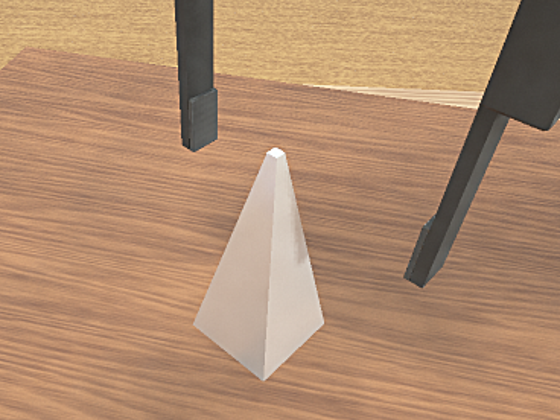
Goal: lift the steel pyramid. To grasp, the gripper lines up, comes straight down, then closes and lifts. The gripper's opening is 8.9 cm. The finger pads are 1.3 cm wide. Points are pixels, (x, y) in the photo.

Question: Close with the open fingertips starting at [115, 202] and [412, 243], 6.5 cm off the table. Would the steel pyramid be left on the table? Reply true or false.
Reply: true
